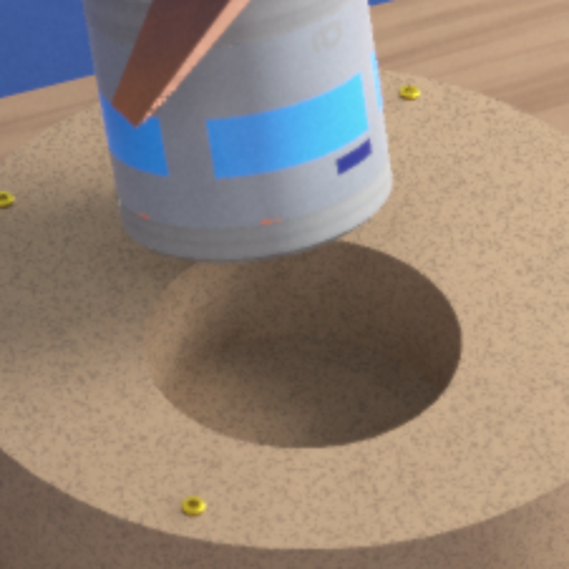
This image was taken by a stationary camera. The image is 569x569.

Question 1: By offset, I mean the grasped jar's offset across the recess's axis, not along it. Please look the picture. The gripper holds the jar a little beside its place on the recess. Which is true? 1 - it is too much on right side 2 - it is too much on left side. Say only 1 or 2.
2
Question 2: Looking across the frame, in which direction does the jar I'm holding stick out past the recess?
To the left.
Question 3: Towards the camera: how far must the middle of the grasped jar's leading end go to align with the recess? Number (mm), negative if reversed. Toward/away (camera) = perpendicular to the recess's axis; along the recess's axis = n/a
26.6
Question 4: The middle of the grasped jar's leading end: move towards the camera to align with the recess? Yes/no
Yes
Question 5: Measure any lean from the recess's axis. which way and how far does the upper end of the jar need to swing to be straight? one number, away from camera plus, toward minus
-14°
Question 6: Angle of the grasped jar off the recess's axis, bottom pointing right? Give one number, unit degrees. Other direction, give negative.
9
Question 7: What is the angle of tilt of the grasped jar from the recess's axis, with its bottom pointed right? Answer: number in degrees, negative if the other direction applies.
9
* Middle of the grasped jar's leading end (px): [258, 206]
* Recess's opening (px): [303, 338]
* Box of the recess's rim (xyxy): [142, 237, 461, 448]
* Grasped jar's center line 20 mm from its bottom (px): [245, 122]
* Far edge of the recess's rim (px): [303, 237]
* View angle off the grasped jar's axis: 65°
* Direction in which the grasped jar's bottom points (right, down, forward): [0.07, 0.90, 0.43]
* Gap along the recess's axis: 14.5 mm
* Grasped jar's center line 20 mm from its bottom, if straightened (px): [259, 133]
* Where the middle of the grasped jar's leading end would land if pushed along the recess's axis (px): [258, 257]
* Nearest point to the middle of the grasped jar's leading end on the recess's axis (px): [304, 287]
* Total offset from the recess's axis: 28.3 mm
